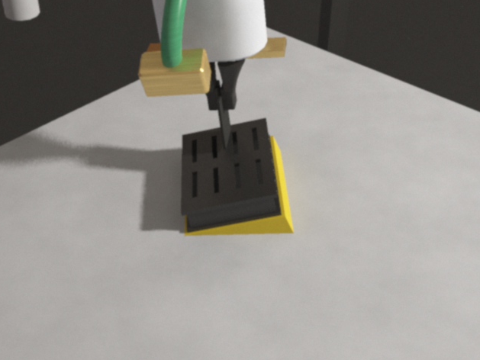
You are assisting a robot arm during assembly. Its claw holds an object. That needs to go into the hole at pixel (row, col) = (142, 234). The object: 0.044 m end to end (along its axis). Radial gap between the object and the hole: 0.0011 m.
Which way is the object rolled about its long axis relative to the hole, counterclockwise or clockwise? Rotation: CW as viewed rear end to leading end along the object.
Clockwise
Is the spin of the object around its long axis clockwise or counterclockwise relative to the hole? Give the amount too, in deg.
Clockwise, 10 deg
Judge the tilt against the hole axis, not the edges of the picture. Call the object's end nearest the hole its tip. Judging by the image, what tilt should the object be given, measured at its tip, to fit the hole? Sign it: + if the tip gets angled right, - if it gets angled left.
6°
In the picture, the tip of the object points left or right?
left
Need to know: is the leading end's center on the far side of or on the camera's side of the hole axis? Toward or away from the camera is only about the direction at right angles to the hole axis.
Far side
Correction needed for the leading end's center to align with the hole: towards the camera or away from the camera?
Towards
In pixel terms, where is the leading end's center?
(227, 138)
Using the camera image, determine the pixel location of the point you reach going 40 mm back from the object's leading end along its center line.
(221, 96)
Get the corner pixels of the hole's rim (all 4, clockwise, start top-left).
(231, 132), (236, 131), (238, 153), (233, 154)
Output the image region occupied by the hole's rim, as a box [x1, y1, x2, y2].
[231, 131, 238, 154]
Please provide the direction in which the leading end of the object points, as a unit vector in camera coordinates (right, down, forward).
[0.12, 0.77, 0.63]
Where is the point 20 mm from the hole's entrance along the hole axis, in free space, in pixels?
(229, 122)
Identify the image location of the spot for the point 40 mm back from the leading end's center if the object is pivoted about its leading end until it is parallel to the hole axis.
(216, 98)
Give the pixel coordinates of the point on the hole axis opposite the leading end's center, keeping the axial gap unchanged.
(234, 141)
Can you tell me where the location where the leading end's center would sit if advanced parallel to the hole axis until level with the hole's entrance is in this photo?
(227, 140)
